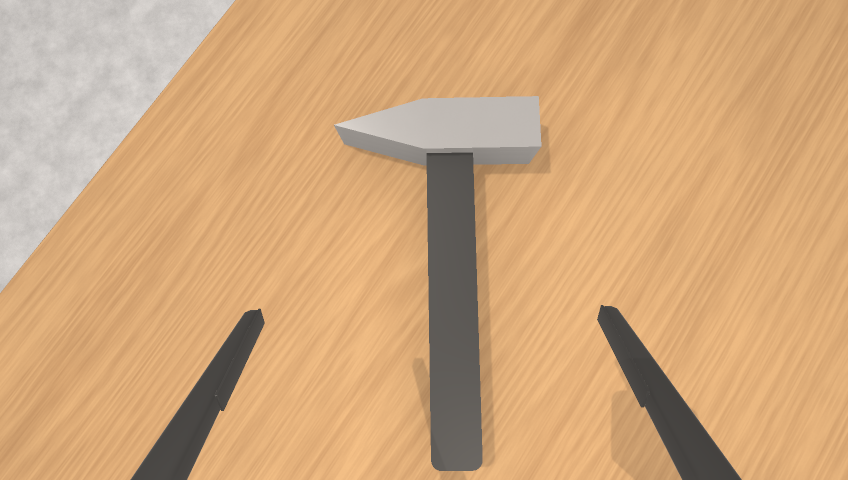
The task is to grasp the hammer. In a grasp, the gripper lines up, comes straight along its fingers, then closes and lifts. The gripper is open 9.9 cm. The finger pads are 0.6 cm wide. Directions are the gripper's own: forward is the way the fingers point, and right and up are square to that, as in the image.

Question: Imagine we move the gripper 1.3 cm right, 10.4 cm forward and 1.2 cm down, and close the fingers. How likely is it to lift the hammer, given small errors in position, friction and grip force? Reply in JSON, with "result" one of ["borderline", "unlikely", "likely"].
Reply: {"result": "borderline"}

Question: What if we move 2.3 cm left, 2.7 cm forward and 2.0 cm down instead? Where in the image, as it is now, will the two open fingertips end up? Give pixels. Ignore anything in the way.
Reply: [237, 308] and [500, 305]

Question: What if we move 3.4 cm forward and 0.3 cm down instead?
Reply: [295, 259] and [564, 255]

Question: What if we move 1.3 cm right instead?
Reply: [306, 315] and [643, 311]

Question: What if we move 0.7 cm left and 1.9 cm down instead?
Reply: [253, 360] and [563, 358]

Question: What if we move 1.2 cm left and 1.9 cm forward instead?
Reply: [247, 277] and [543, 273]

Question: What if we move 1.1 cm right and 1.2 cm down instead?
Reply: [305, 343] and [626, 340]

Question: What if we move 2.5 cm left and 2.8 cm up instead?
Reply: [146, 237] and [524, 232]

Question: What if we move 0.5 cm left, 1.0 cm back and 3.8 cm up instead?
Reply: [190, 218] and [625, 212]
